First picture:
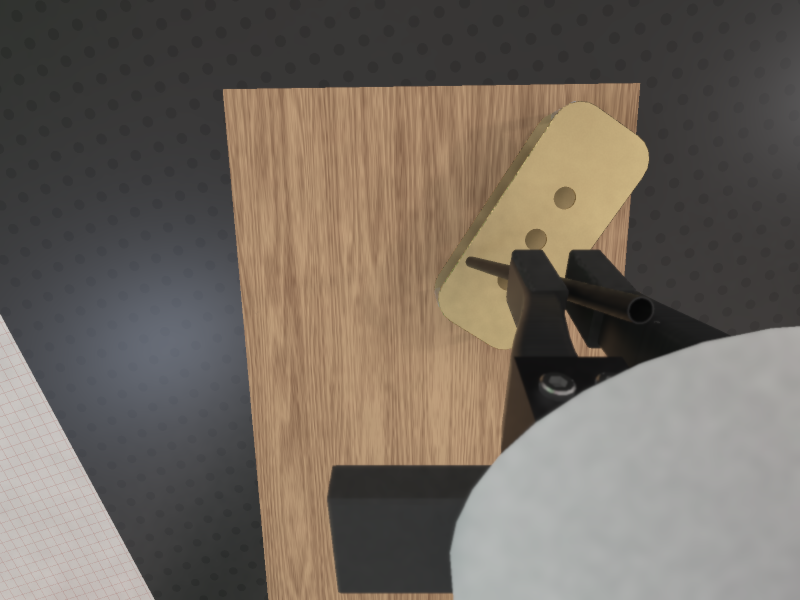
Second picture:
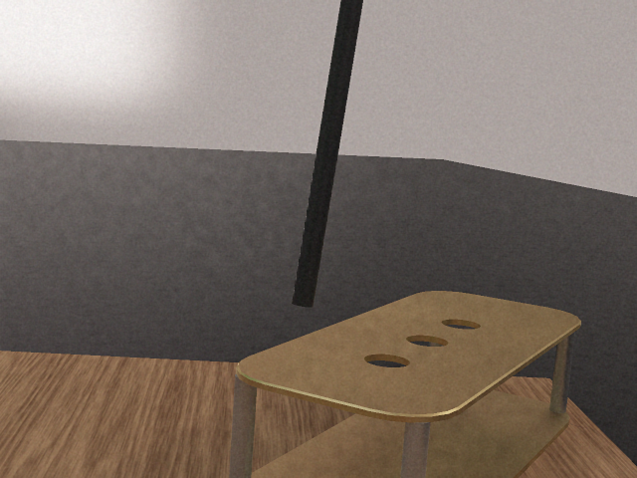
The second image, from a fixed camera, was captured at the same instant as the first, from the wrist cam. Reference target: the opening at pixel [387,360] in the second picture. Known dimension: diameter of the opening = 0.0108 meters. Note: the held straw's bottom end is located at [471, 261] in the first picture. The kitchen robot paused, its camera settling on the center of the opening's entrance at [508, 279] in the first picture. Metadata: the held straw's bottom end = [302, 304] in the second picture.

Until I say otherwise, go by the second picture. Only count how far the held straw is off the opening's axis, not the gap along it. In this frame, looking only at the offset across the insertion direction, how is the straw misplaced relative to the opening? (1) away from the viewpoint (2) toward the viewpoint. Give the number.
1
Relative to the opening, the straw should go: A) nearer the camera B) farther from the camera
A
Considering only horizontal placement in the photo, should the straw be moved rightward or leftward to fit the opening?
It should be moved rightward.
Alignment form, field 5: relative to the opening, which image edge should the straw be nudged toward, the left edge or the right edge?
Right edge
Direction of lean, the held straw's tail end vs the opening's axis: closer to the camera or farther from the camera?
Farther
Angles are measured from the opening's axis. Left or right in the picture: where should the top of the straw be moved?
Left
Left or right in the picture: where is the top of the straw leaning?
Right
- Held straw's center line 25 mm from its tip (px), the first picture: [484, 265]
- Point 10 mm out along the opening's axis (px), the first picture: [512, 283]
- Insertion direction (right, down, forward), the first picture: [0.00, -0.21, 0.98]
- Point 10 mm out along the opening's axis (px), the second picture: [390, 319]
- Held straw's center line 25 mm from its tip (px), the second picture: [319, 202]
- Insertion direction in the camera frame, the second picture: [-0.07, 0.99, 0.16]
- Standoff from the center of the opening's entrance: 9.7 mm
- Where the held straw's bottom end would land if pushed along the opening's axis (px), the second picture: [299, 343]
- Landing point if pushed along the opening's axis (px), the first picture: [468, 259]
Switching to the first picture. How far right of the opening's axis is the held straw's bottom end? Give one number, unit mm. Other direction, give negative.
-20.1
